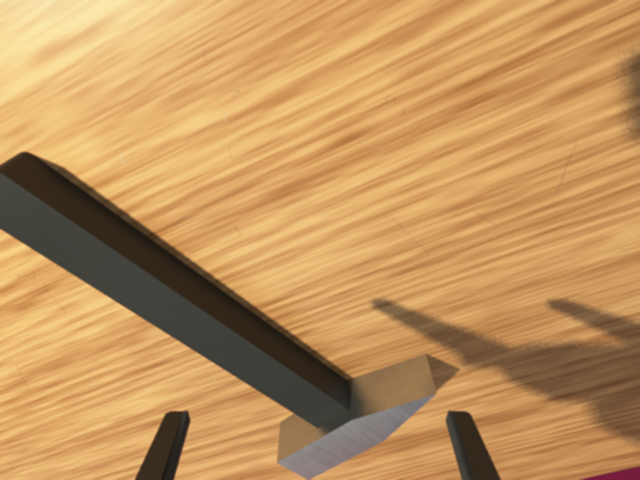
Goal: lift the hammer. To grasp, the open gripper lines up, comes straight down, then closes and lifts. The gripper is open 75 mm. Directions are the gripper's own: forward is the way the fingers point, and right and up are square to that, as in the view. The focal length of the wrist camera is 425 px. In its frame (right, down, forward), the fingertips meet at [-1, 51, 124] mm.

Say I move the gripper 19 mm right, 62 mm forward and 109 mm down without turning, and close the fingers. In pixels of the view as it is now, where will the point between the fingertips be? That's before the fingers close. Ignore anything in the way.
[352, 437]

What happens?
The fingers miss it, and close on air.

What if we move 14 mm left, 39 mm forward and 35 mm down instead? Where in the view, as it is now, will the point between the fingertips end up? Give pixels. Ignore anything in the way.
[285, 383]

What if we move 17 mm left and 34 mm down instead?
[268, 478]

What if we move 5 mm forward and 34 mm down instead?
[318, 463]

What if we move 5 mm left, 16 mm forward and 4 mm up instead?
[304, 364]

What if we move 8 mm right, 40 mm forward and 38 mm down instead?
[337, 386]

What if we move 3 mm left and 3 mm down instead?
[307, 421]

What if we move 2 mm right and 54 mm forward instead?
[324, 295]

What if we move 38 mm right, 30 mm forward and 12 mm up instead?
[432, 313]
